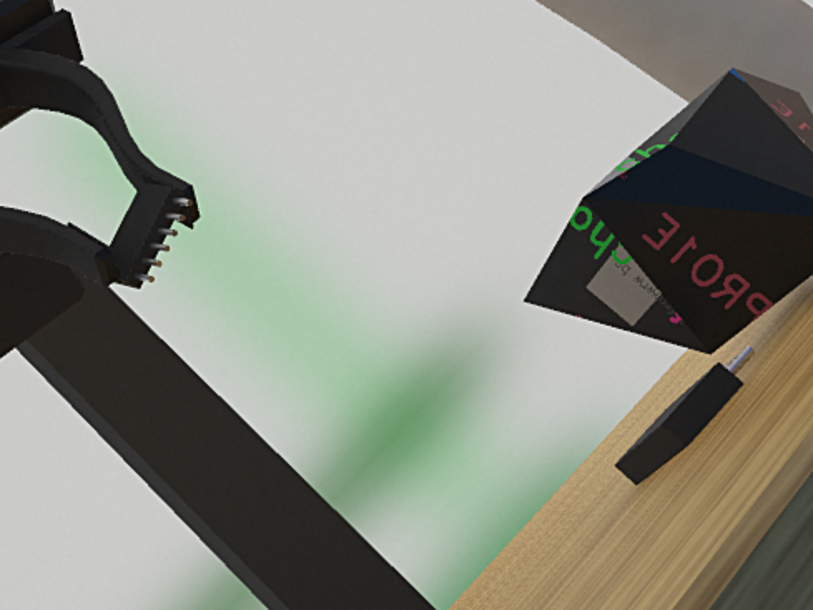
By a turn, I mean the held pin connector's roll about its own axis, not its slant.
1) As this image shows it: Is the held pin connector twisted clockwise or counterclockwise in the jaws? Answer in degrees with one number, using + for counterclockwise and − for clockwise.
29

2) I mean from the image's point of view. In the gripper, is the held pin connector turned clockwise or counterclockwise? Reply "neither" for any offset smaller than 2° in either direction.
Counterclockwise

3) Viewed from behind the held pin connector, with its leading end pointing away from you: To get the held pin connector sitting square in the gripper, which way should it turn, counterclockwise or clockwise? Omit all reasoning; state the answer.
Counterclockwise

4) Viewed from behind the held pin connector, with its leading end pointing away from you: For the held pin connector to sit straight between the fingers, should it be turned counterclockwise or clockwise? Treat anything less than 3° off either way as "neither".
Counterclockwise
